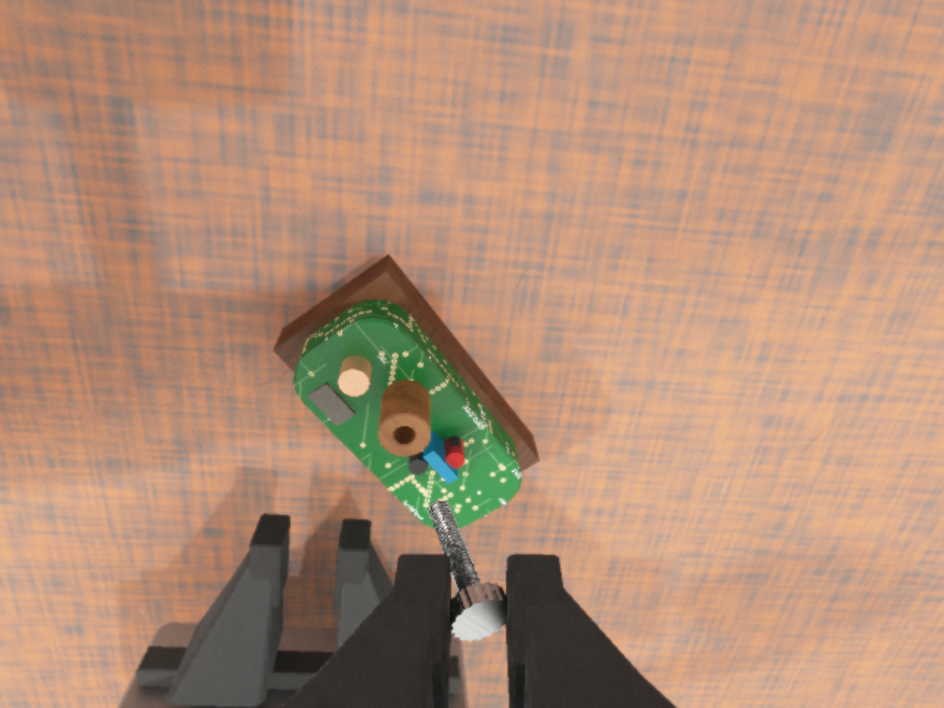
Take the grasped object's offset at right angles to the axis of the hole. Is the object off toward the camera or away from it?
toward
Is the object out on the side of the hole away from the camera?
No
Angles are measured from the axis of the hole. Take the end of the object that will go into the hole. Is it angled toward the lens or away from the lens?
Toward the lens
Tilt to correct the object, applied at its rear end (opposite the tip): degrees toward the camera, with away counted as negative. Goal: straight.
5.7°
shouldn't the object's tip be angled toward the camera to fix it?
no
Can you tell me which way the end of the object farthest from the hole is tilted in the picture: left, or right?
Right
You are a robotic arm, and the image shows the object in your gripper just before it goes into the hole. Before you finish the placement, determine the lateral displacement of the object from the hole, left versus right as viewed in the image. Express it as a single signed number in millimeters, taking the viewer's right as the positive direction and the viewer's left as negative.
+7.0 mm
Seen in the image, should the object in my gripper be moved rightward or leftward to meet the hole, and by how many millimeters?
Leftward, 7.0 mm
